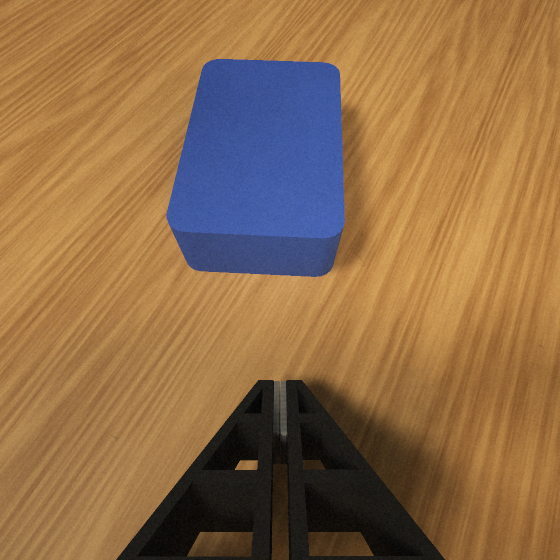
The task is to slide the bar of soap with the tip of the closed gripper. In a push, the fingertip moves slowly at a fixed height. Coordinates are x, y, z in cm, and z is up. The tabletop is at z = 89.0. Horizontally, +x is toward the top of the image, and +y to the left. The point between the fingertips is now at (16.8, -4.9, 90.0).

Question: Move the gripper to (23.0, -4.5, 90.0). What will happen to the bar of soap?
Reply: It slides along with almost no turn.

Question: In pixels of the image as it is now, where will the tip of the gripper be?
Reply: (270, 218)

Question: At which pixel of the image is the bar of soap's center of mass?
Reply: (265, 161)

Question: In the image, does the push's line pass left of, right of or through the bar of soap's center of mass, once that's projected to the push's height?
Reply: Through it
